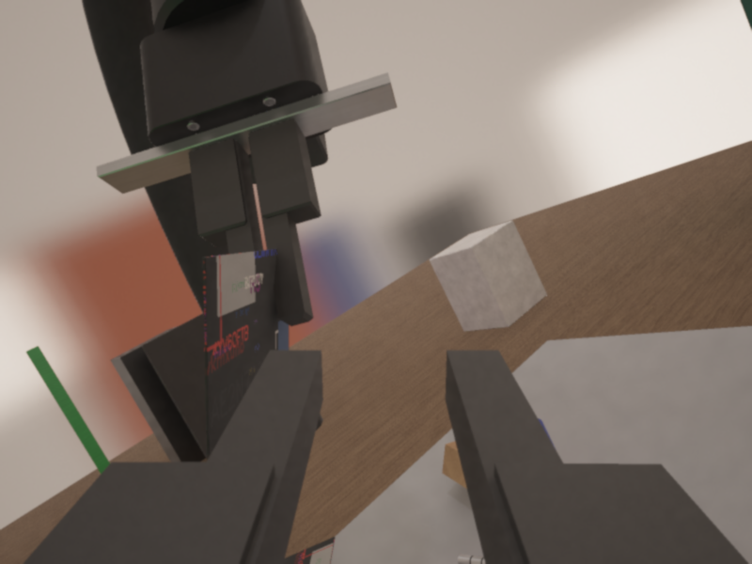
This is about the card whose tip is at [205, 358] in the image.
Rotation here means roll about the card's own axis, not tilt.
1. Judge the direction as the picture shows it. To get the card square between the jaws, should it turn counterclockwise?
Yes

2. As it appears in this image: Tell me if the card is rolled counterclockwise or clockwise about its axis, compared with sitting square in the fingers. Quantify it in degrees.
Clockwise, 17°

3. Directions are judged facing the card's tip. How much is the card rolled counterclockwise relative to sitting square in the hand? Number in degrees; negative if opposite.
-17
